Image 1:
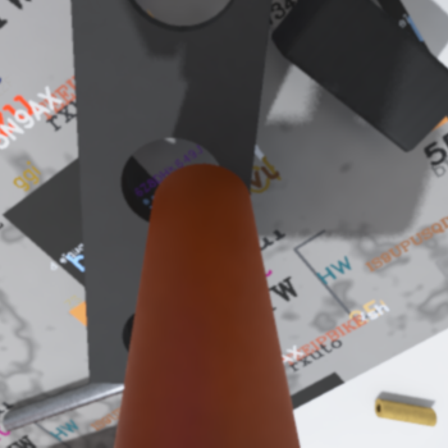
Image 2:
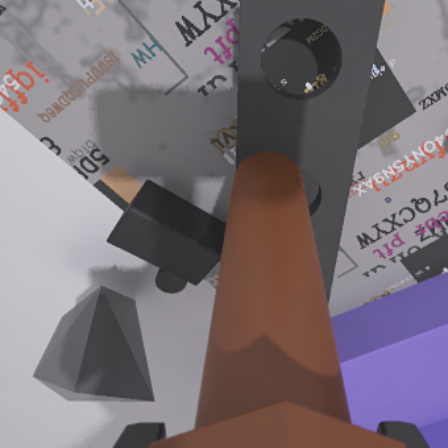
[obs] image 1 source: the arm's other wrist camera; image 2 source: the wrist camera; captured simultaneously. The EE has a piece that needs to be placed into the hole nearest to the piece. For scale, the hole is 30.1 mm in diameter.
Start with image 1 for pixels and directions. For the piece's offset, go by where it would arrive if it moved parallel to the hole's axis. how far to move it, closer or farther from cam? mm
closer, 7.4 mm
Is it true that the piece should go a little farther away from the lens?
No
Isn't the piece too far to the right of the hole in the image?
Yes
